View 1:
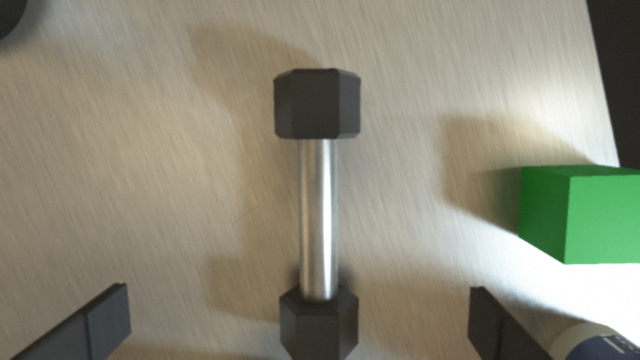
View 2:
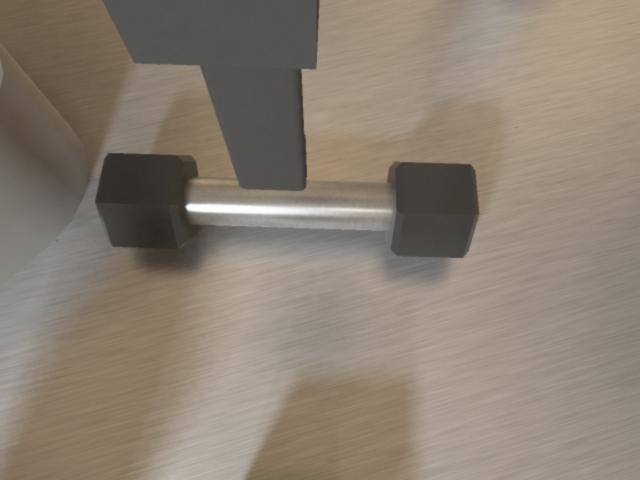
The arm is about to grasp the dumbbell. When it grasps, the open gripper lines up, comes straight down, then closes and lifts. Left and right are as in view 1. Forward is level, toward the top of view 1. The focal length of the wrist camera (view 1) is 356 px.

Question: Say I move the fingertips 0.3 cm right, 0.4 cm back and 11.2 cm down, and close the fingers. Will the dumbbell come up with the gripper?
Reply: No.

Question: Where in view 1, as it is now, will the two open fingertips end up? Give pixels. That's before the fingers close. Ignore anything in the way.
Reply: [238, 219] and [402, 220]

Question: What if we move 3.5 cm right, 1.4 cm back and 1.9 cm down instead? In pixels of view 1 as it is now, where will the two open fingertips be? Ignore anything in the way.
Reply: [261, 319] and [547, 322]

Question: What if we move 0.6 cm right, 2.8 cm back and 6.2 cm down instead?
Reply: [219, 296] and [427, 298]

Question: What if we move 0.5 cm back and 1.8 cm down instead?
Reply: [160, 294] and [446, 296]
